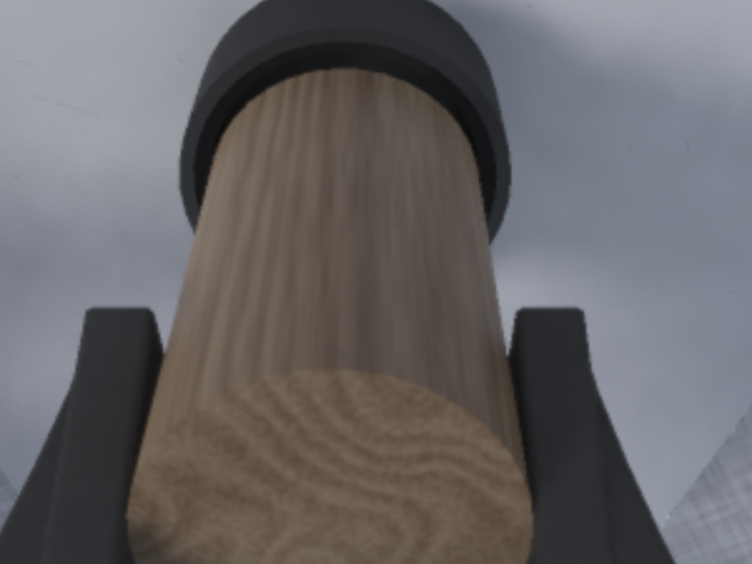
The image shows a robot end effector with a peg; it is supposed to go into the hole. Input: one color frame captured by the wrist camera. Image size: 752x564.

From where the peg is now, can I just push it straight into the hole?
Yes. It's lined up and straight, so guide it straight in.
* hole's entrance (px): (345, 181)
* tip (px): (344, 191)
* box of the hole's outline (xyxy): [211, 58, 479, 294]
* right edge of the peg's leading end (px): (478, 196)
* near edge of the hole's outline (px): (350, 58)
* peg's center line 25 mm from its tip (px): (339, 314)
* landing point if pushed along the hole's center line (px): (345, 182)
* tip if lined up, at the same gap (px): (344, 190)
